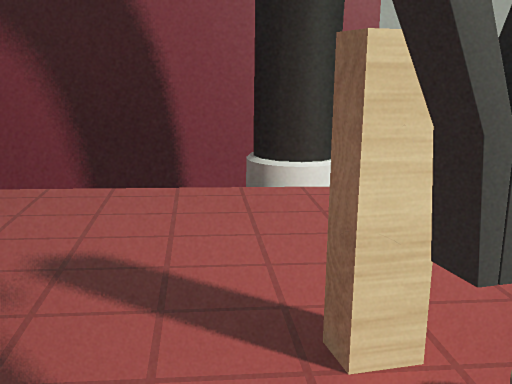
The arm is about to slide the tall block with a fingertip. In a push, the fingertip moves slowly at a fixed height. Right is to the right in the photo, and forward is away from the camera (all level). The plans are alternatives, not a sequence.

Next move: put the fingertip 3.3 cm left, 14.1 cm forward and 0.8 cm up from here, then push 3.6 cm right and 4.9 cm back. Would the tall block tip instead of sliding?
Yes

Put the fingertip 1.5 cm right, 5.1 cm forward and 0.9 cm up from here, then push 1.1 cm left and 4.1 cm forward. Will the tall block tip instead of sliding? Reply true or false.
true
